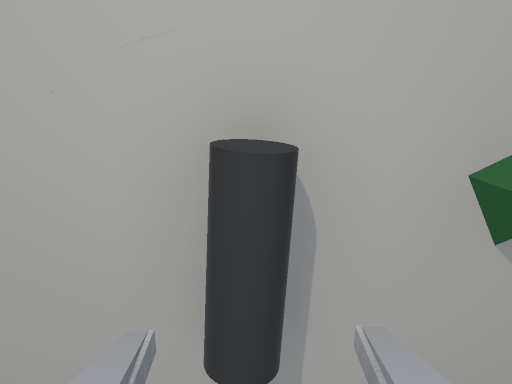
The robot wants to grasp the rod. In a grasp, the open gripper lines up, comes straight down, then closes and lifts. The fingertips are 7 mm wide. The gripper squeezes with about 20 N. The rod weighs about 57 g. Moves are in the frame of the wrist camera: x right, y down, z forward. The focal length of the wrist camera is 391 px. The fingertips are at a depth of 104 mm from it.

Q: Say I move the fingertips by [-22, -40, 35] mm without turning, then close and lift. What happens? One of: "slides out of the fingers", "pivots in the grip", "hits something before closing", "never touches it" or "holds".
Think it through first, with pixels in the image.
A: Open fingertips: [117, 189] and [267, 186]
Their height above the table: 15 mm
Way in: a finger hits the rod at [269, 189].
Answer: hits something before closing

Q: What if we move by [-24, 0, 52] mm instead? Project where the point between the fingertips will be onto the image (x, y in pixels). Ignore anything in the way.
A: [195, 289]

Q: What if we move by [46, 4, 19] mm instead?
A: [401, 329]
